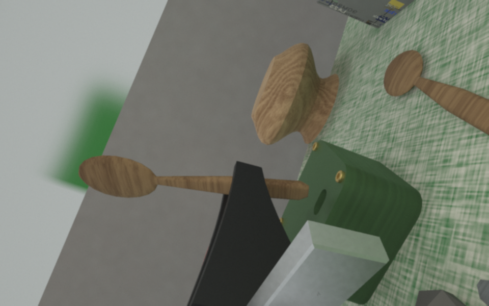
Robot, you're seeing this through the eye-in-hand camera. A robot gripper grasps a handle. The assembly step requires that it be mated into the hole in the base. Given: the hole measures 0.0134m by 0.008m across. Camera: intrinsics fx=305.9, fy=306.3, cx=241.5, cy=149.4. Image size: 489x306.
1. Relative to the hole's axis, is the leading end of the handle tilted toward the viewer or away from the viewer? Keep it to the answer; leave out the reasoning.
Toward
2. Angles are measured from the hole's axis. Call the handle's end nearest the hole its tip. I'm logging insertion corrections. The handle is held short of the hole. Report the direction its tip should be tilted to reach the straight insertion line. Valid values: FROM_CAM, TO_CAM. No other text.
FROM_CAM
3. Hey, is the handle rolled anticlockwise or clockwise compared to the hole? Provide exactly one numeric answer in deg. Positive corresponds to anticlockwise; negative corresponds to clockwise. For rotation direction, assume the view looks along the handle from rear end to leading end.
-21
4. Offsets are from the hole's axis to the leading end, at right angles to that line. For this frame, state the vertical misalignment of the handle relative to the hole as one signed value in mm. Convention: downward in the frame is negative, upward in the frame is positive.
+2.9 mm
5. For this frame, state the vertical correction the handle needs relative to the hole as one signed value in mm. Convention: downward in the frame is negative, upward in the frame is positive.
-2.9 mm
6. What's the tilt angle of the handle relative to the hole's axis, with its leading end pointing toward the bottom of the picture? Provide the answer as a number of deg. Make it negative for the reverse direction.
-16
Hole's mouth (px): [319, 202]
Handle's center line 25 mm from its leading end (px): [255, 187]
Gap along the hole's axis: 0.75 cm
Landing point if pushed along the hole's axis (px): [322, 196]
